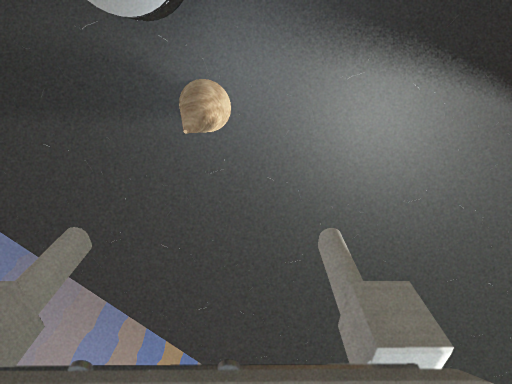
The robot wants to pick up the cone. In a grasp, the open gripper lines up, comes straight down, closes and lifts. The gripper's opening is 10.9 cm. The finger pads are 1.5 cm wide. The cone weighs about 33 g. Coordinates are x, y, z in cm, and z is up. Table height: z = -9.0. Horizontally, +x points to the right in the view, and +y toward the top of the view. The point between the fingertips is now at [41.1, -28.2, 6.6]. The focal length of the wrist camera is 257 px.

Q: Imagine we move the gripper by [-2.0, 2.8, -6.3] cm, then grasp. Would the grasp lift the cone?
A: No
